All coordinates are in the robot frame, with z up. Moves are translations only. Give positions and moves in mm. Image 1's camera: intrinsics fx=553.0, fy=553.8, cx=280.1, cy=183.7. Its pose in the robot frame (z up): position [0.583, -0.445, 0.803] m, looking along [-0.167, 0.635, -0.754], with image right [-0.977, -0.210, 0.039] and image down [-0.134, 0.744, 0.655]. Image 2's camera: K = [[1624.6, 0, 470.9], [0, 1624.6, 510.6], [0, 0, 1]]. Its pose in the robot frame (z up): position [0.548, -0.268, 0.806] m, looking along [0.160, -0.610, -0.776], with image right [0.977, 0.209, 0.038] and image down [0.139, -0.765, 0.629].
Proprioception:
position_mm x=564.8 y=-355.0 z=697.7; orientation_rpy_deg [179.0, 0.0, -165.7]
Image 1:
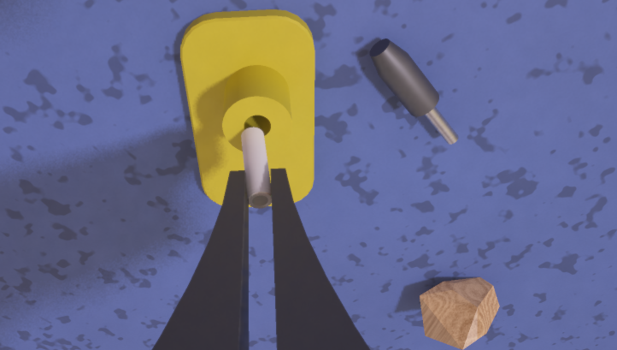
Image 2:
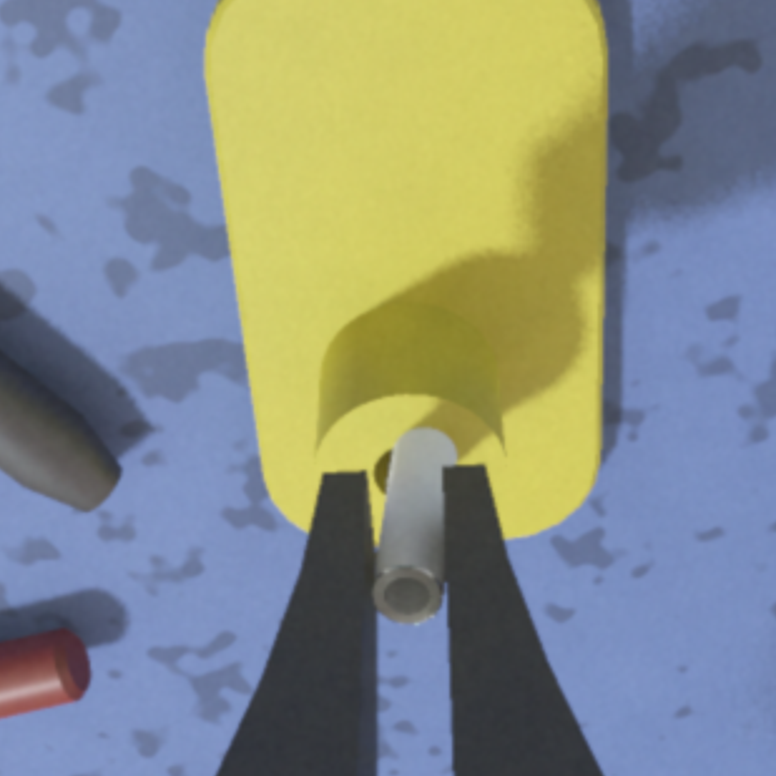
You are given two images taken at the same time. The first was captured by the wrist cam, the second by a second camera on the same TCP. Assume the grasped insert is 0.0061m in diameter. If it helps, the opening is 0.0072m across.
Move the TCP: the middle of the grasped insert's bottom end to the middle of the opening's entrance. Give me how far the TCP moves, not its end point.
x=-0.8 y=-2.8 z=-0.6
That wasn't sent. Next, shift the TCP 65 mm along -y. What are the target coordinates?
x=564.8 y=-420.0 z=697.7
